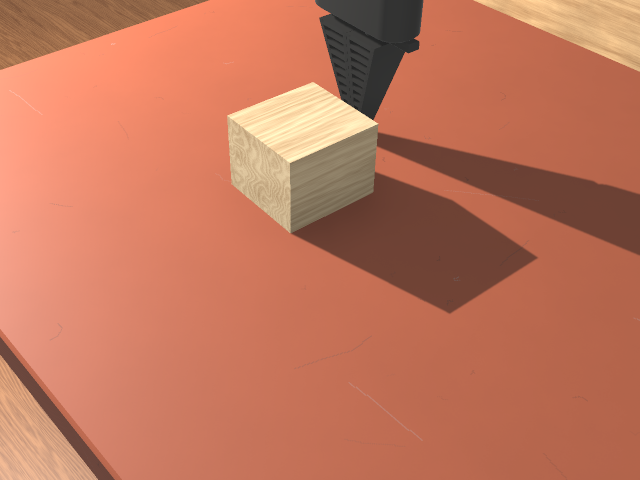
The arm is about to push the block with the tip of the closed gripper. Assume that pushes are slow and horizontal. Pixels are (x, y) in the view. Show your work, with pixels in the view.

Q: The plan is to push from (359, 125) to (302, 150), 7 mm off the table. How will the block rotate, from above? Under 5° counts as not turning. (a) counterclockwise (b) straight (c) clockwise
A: Center of mass: (302, 155)
Looking along the push, its line passes 26 mm right of the center of mass.
Pushing on the right turns it counterclockwise.
Answer: a
